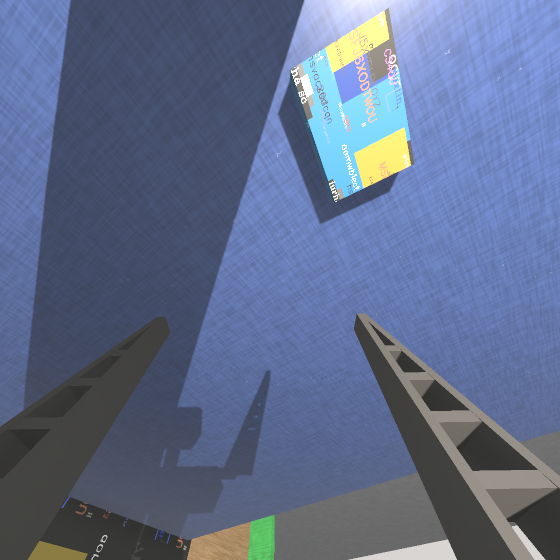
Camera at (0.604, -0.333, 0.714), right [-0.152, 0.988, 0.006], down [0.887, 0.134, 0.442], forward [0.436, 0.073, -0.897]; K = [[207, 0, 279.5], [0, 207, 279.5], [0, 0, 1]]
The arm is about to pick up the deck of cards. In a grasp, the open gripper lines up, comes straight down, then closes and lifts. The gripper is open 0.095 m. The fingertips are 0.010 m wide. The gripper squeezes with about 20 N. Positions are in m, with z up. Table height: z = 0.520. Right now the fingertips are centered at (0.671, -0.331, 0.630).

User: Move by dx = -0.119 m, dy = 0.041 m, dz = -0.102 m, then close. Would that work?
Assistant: Yes.

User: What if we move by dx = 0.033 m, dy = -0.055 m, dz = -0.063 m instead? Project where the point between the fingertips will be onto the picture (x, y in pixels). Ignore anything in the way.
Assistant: (197, 299)

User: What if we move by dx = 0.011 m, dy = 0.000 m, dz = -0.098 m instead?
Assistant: (267, 268)

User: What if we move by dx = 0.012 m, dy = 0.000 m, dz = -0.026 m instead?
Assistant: (262, 312)

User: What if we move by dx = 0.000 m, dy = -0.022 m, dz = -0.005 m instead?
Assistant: (220, 312)

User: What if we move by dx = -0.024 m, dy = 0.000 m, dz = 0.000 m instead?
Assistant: (267, 282)

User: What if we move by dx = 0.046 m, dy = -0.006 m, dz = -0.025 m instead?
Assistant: (248, 352)

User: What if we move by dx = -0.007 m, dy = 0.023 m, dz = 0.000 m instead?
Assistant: (308, 317)

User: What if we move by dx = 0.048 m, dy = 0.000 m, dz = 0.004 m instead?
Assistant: (251, 392)
